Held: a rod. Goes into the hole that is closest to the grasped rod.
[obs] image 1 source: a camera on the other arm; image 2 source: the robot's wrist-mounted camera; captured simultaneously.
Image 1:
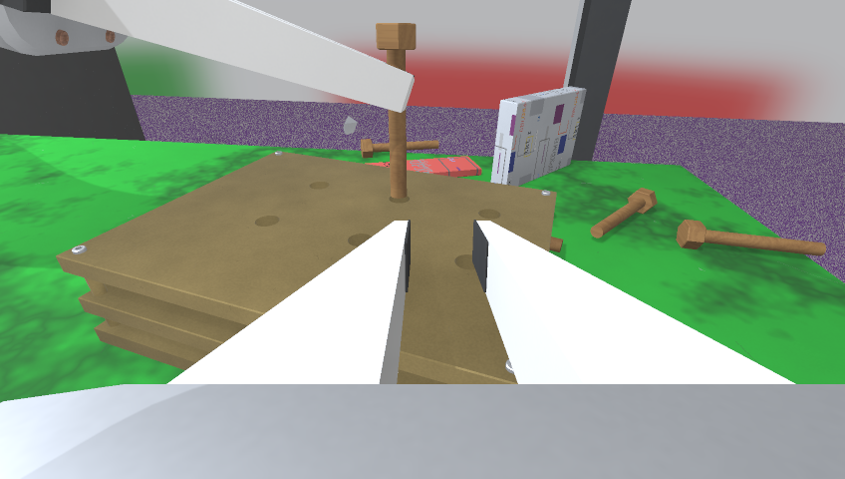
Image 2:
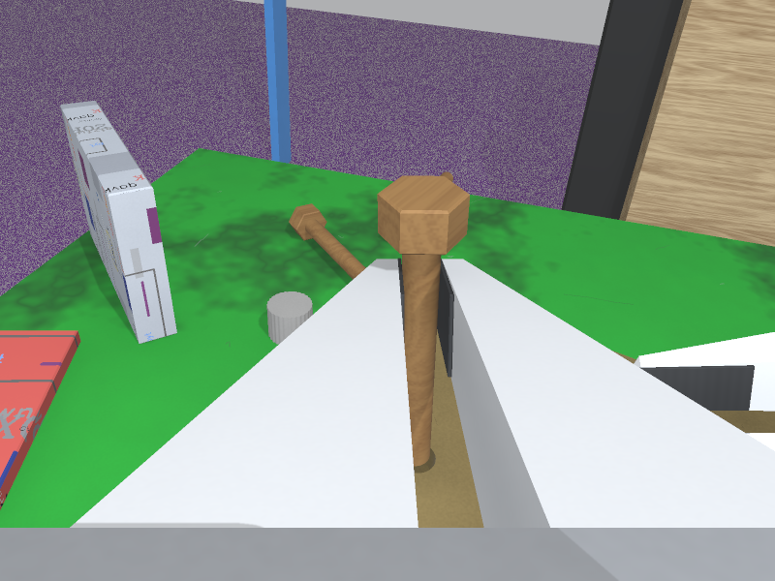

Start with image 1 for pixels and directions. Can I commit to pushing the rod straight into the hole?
Not yet. Tilt the rod's top 3.1° towards the camera, pivoting on its tip. Then guide it straight in.
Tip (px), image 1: (398, 195)
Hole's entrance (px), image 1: (399, 198)
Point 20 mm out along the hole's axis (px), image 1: (399, 161)
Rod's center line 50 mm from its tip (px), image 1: (396, 92)
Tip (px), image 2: (414, 453)
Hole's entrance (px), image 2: (415, 457)
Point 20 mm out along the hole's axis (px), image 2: (422, 403)
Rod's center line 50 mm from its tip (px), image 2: (419, 303)
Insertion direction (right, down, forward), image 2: [-0.05, 0.82, 0.57]
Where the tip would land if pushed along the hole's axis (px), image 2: (414, 457)
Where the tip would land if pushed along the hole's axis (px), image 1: (398, 198)
